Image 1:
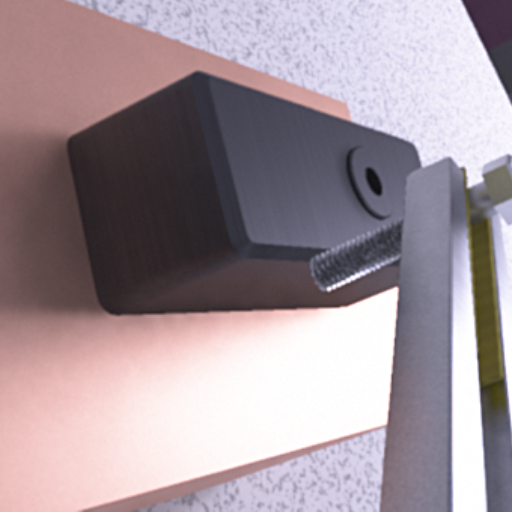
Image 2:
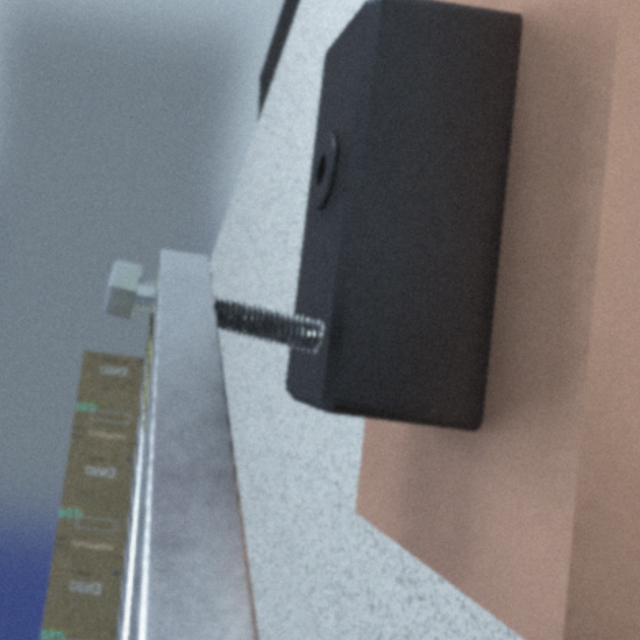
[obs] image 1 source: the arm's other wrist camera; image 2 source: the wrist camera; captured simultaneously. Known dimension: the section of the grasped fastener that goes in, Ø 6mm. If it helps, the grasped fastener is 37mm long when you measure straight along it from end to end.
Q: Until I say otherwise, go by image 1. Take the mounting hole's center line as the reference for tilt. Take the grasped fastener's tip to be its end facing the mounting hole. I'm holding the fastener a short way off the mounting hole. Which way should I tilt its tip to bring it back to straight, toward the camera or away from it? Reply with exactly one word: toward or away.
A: away

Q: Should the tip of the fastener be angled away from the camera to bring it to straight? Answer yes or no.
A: yes

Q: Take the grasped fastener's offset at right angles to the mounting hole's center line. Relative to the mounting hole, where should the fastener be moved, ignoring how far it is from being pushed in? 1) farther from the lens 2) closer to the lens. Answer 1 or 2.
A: 1

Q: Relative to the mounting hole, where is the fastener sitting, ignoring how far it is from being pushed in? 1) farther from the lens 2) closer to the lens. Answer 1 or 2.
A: 2

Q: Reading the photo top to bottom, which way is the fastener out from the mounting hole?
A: Toward the bottom
